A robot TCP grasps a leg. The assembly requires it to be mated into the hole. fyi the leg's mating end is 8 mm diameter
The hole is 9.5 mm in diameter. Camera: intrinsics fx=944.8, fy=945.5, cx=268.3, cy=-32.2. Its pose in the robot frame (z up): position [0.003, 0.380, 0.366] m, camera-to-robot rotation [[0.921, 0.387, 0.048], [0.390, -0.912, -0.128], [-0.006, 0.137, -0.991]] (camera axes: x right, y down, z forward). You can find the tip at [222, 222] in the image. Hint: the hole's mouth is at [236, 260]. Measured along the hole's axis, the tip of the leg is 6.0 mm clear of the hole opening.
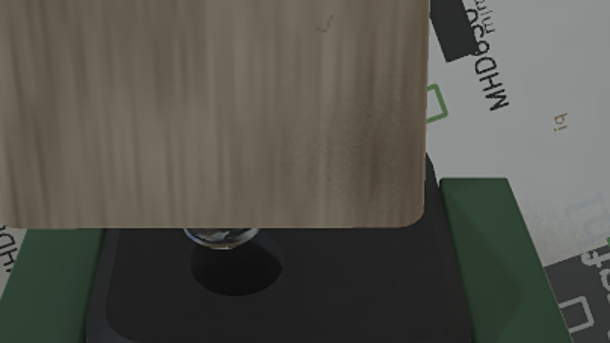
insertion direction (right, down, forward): [0.00, 0.89, 0.45]
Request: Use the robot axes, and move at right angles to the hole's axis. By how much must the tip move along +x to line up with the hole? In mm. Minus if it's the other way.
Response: 1.0
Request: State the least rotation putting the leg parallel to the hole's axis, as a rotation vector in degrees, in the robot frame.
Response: [0, 0, 0]
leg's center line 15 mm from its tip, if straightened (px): [218, 92]
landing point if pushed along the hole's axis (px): [223, 269]
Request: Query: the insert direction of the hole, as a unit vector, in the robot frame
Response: [0.37, -0.87, -0.32]
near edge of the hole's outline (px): [237, 296]
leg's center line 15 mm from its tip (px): [217, 92]
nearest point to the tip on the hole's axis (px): [235, 213]
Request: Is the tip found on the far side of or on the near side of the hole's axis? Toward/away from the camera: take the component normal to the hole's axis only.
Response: near side
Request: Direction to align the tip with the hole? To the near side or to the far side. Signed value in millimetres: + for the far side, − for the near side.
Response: 1.2
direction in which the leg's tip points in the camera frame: [0.00, 0.89, 0.45]
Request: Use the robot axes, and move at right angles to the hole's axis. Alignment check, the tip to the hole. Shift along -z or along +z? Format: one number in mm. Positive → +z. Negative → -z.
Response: -1.2
